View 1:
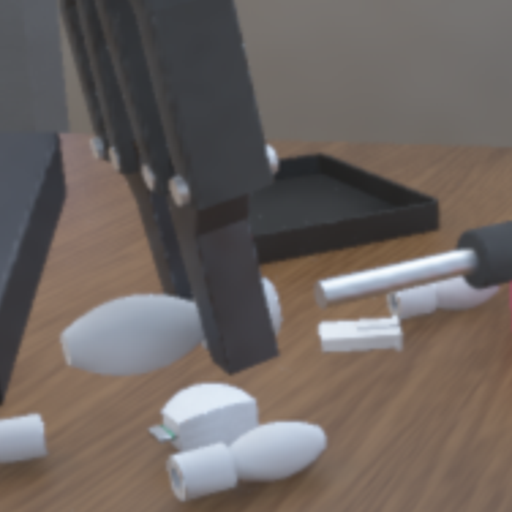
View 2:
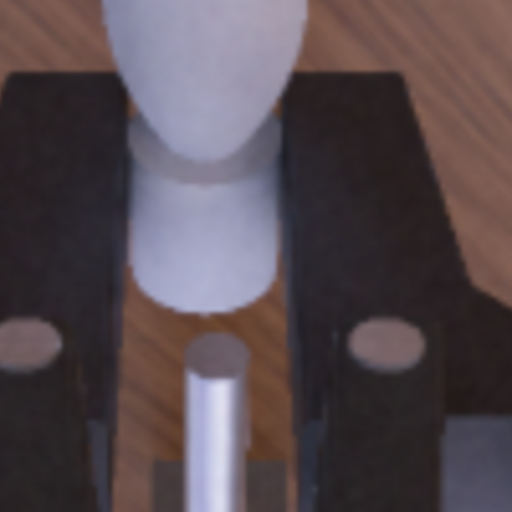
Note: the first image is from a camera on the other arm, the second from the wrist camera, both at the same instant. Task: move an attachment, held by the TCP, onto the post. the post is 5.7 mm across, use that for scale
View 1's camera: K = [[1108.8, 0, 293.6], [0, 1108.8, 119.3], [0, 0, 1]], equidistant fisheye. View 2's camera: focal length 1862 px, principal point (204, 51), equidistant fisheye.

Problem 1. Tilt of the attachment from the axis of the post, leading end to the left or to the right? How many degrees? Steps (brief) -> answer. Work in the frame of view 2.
Leading end at (204, 263)
20 mm back along its center line: (205, 72)
If it were straight, that would be at (205, 72)
The difference has a component of 0.0 px to the right
At about 13.45 px/mm, that's 0.0 / 13.45 = 0.0 mm
Its back end leans asin(0.0 / 20) = 0° that way
Answer: 0 degrees
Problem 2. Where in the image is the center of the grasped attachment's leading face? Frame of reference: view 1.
(269, 306)
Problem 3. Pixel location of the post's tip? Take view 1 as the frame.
(320, 295)
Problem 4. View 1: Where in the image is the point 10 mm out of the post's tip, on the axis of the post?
(274, 305)
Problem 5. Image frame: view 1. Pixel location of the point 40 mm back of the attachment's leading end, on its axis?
(72, 347)
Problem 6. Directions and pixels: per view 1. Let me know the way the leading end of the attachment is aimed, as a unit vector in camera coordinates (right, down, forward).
[0.91, -0.14, 0.40]
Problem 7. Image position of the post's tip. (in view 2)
(216, 356)
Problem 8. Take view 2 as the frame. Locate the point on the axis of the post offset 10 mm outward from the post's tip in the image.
(217, 274)
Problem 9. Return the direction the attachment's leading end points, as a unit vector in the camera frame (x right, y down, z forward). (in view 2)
[0.00, 0.78, 0.62]
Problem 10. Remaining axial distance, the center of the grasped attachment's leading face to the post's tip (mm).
11.7 mm
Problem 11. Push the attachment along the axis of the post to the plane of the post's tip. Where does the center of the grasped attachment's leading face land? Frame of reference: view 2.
(204, 359)
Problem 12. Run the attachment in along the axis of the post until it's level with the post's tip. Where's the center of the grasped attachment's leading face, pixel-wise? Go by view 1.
(322, 295)
